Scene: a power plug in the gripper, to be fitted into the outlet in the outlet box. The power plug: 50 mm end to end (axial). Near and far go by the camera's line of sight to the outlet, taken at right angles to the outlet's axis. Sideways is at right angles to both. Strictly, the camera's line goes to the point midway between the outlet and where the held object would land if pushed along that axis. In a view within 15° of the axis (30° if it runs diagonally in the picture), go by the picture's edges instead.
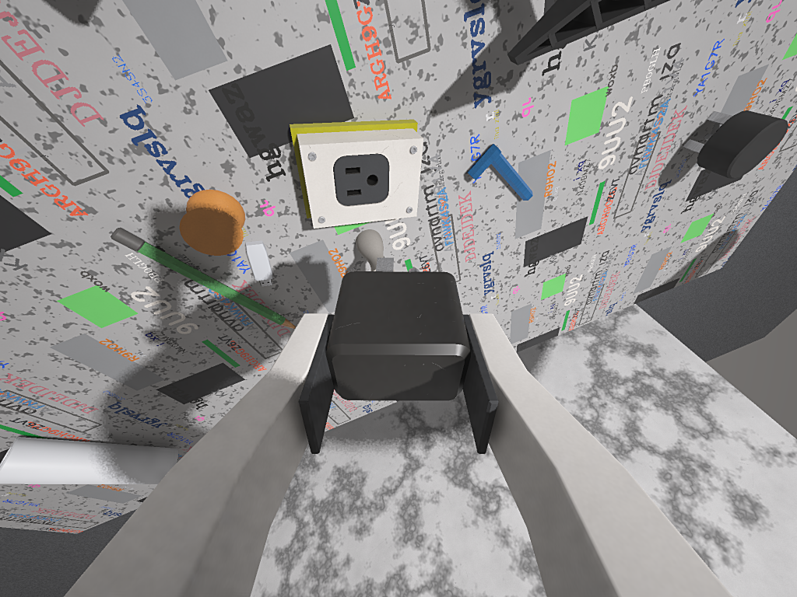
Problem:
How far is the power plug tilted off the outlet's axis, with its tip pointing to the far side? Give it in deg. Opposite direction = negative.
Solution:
9
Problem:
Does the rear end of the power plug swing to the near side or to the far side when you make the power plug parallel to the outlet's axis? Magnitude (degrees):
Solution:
Far side, 9 deg
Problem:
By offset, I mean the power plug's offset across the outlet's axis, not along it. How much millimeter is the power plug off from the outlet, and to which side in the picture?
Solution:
3.5 mm to the left
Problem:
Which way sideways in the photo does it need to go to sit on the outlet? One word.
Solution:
right
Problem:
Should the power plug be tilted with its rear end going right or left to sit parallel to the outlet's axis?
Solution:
Right
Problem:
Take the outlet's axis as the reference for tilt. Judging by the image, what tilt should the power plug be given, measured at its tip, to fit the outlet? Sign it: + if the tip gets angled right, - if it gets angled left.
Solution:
-15°
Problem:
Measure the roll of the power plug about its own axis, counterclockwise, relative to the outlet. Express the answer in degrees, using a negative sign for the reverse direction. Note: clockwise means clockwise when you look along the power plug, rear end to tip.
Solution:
2
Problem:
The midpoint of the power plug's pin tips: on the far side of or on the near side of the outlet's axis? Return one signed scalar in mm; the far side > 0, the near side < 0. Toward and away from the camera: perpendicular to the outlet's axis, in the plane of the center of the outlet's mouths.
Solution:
1.3
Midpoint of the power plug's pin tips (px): [398, 271]
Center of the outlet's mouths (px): [362, 181]
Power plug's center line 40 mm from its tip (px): [398, 352]
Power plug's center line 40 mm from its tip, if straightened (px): [436, 351]
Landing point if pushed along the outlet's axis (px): [358, 186]
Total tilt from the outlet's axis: 17 deg
